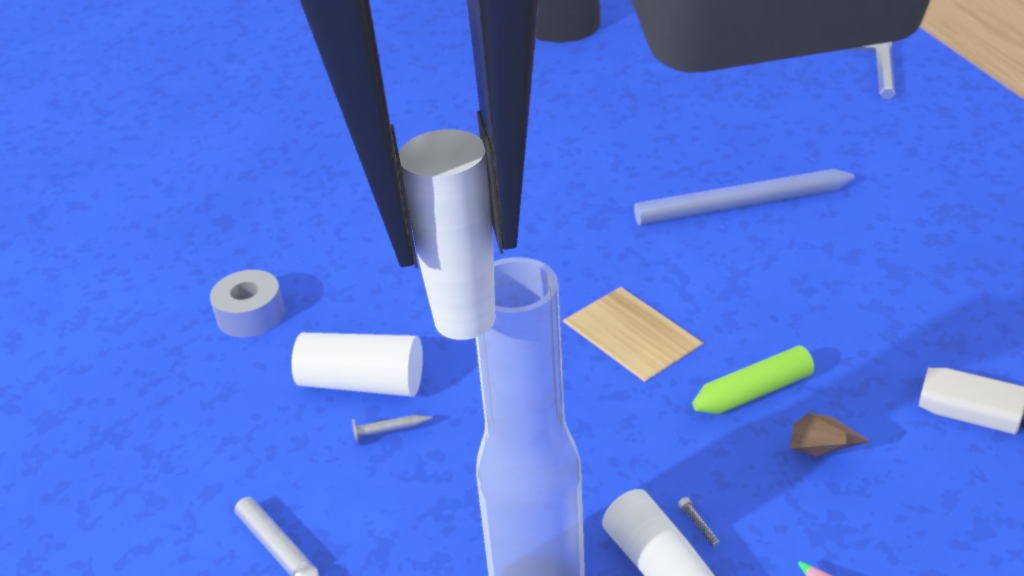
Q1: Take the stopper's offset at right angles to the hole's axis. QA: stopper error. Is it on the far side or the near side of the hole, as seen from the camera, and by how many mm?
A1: Near side, 14 mm
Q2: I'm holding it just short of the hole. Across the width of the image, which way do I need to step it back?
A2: To the right.
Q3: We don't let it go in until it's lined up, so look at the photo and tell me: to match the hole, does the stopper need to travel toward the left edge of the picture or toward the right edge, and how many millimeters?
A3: Toward the right edge, 12 mm
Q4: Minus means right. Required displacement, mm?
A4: -12 mm
